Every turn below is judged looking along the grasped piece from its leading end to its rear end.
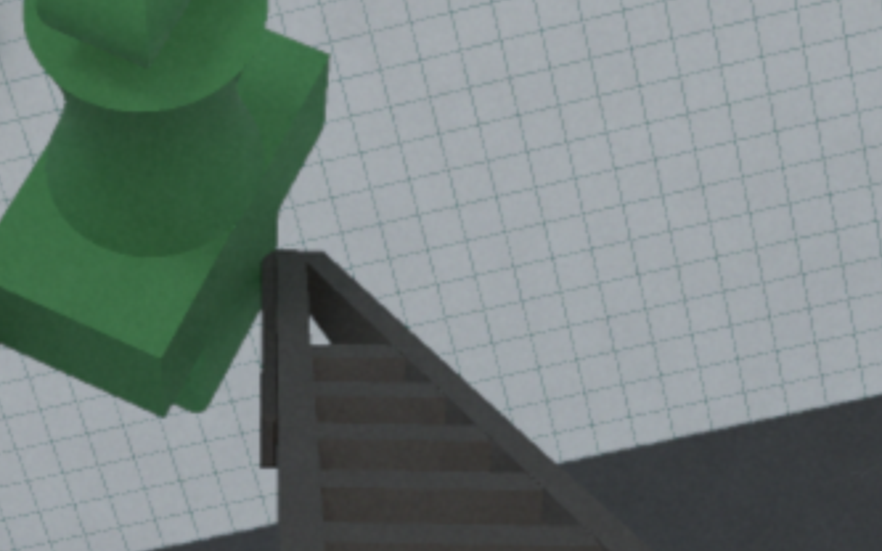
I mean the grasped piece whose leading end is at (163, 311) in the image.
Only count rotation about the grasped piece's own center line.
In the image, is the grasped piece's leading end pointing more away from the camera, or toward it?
away

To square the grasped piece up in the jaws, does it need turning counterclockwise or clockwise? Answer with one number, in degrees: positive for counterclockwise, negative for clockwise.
-25
